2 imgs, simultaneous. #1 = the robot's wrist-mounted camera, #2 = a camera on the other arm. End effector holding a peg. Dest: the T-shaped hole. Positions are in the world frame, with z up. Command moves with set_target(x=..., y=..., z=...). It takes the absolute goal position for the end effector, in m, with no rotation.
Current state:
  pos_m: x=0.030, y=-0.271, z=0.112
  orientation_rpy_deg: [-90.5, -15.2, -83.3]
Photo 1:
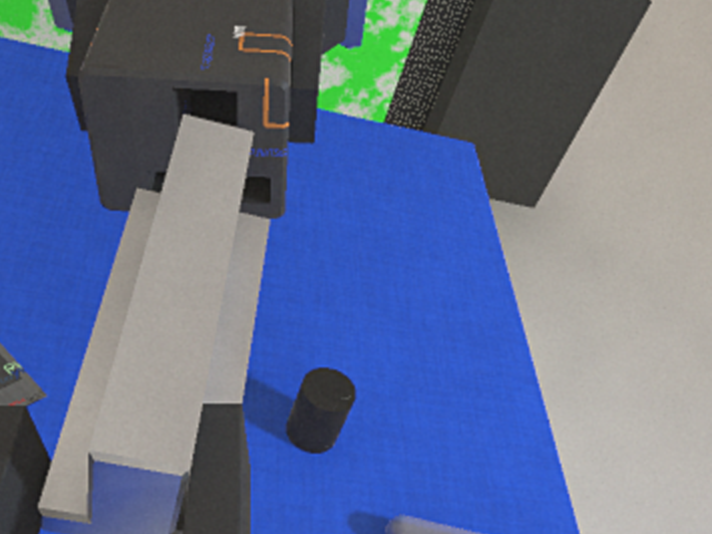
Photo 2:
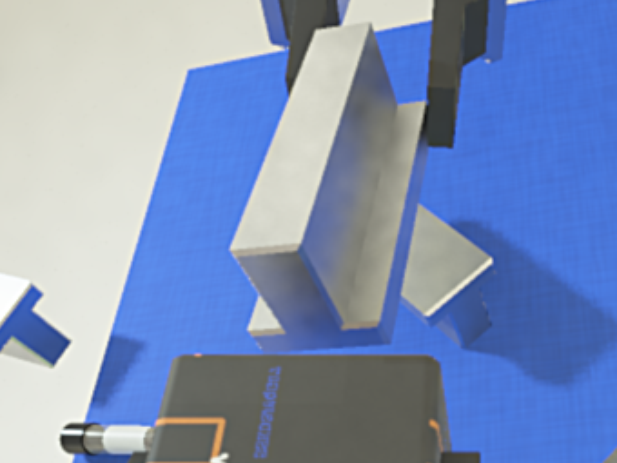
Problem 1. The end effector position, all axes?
x=0.030, y=-0.271, z=0.112
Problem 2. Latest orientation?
[-90.5, -15.2, -83.3]
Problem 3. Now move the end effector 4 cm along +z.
set_target(x=0.030, y=-0.271, z=0.152)
